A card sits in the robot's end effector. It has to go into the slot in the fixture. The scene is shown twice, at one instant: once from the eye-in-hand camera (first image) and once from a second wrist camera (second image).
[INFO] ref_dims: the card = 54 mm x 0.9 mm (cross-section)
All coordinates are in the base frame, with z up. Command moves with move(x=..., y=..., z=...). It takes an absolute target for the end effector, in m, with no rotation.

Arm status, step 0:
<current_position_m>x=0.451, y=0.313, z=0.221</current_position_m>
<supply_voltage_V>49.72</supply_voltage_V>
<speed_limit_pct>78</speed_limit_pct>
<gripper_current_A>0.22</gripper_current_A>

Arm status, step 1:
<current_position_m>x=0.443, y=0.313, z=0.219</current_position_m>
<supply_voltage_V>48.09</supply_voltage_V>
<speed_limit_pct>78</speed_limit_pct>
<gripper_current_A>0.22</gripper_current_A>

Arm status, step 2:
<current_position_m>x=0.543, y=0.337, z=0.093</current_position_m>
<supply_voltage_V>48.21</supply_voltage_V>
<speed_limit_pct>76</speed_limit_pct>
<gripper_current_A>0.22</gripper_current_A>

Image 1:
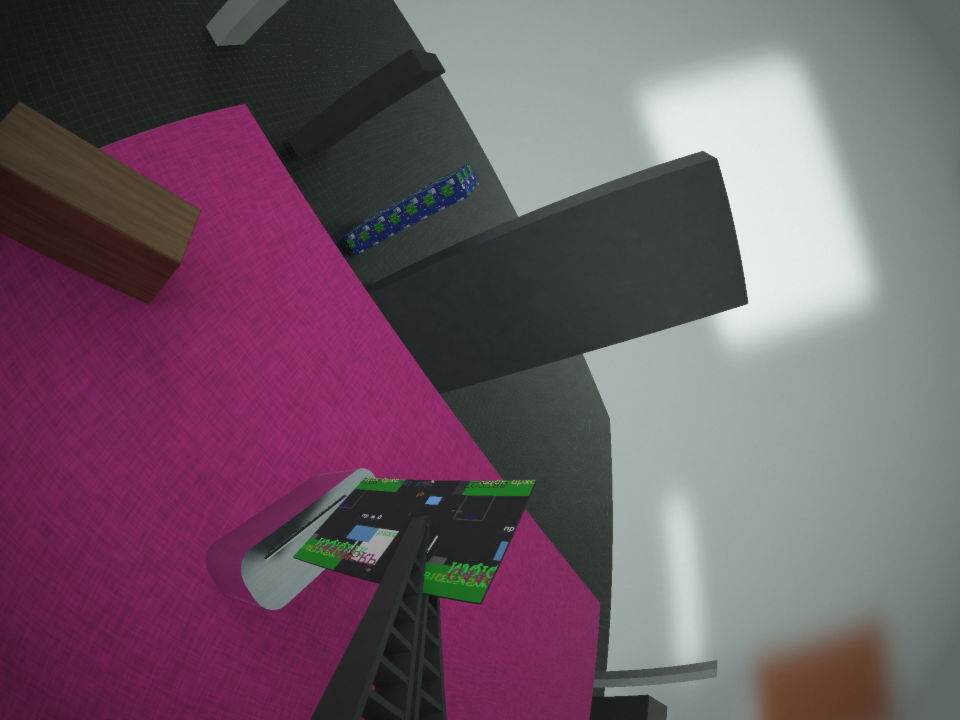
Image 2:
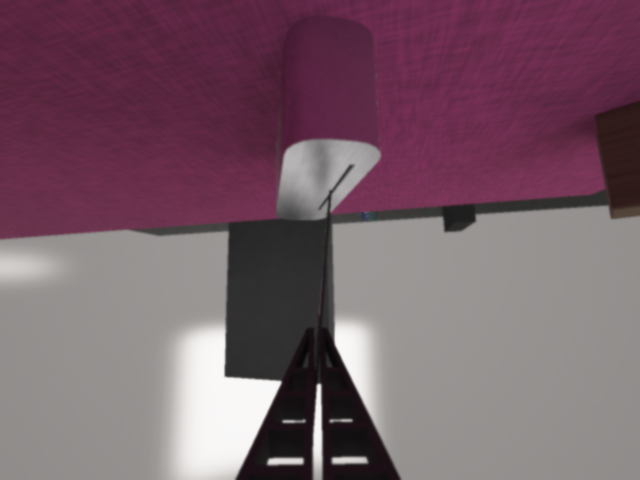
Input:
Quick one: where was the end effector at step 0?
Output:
x=0.451, y=0.313, z=0.221
